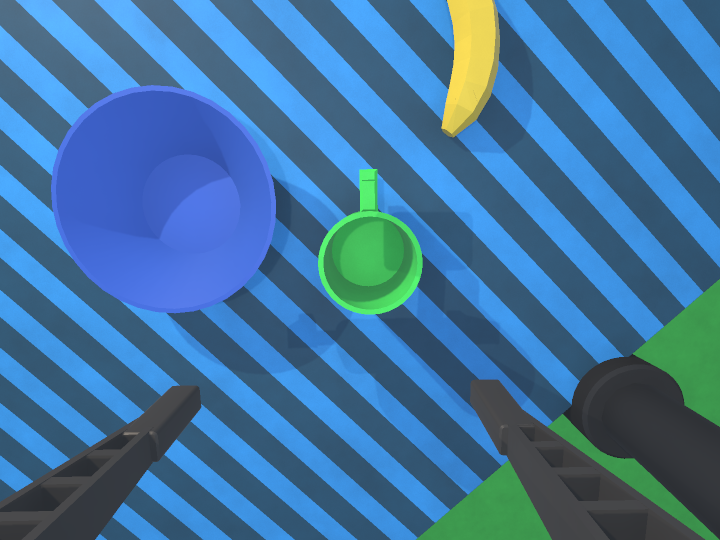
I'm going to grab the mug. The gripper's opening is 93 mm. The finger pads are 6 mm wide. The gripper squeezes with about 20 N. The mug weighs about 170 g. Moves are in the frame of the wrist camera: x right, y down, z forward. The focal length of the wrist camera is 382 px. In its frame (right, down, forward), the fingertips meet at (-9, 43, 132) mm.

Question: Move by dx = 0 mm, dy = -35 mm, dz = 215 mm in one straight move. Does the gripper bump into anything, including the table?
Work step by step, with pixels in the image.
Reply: Path of the gripper's tip: (335, 394) to (350, 279)
Height above the table: 207 mm to -11 mm
After 196 mm, the body of the gripper hits the mug at (341, 299).
Answer: Yes
